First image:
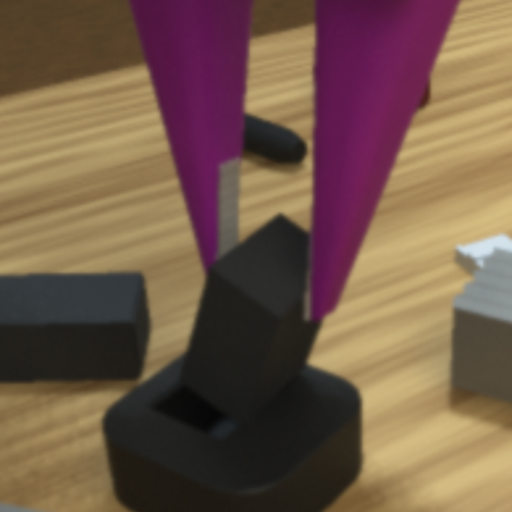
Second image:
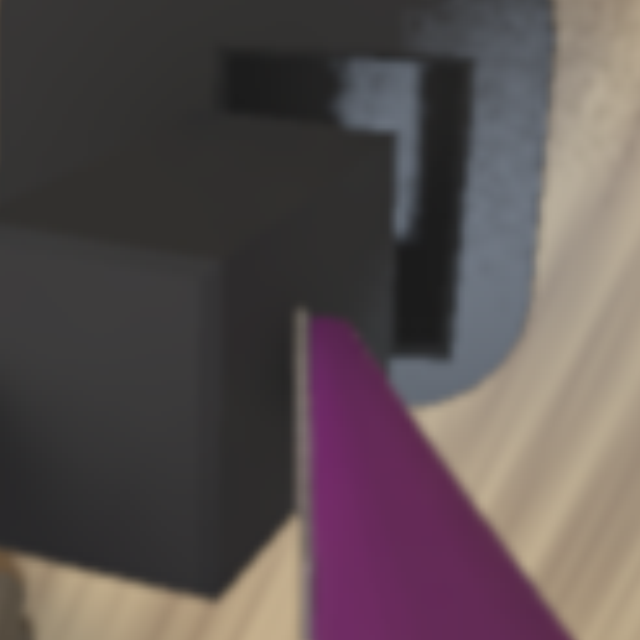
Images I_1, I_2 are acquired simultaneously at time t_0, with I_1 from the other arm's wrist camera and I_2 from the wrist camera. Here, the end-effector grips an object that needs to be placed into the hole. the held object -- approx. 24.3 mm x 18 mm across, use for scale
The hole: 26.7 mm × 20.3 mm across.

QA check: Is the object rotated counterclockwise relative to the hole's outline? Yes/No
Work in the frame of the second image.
Yes
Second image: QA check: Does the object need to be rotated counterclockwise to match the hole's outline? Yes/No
No
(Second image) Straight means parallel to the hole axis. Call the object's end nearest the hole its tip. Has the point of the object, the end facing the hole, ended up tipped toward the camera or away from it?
Away from it
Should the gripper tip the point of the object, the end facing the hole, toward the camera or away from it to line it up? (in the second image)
Toward the camera
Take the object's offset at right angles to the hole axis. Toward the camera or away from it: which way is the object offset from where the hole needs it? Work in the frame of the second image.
Away
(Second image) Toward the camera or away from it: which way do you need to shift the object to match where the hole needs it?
Toward
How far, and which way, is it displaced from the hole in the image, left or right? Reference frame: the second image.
3.9 mm left
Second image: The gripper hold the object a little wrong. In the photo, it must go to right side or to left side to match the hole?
Right side
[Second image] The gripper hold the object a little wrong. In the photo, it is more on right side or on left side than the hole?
Left side
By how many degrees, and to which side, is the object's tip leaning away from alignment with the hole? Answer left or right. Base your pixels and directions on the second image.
21 degrees, right
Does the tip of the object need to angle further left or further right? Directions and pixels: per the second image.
Further left
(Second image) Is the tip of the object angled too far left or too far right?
Too far right
